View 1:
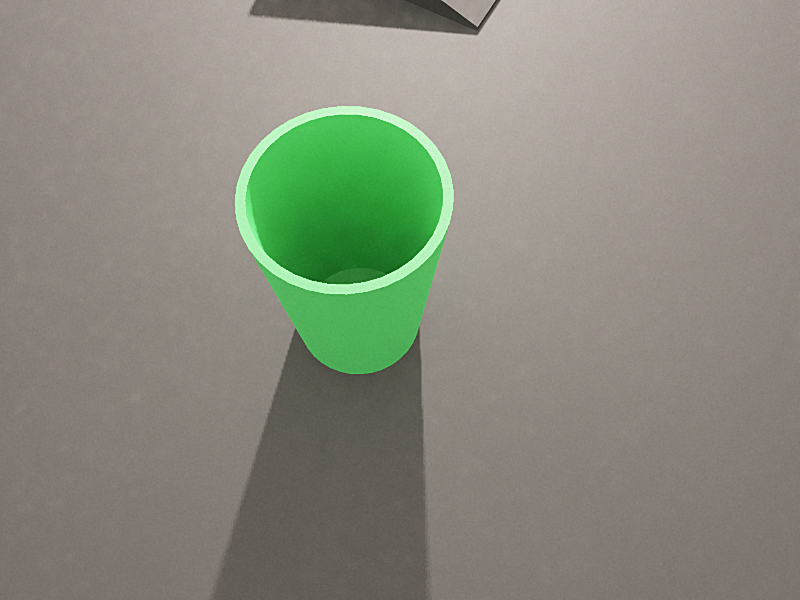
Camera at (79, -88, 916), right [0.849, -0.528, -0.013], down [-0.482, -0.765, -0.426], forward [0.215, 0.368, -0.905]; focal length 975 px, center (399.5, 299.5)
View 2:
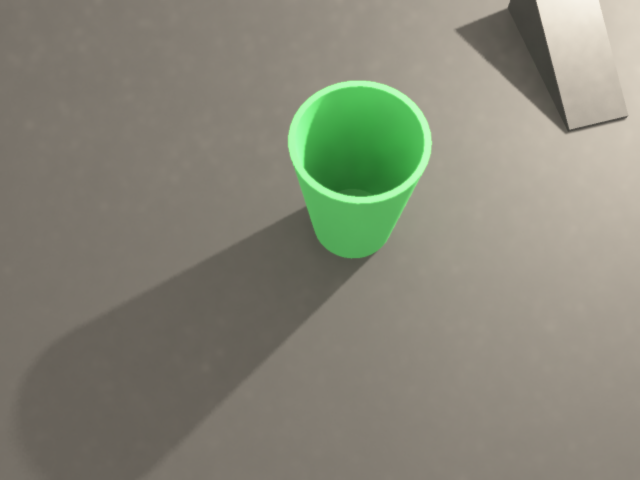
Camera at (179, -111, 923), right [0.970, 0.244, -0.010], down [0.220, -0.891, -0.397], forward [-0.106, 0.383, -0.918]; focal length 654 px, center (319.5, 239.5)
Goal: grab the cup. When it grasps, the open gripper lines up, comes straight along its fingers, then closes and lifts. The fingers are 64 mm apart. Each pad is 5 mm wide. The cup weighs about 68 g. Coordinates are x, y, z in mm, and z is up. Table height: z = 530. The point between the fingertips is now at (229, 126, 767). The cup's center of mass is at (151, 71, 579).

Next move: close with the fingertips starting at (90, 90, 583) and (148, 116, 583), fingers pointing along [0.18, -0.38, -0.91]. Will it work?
No.
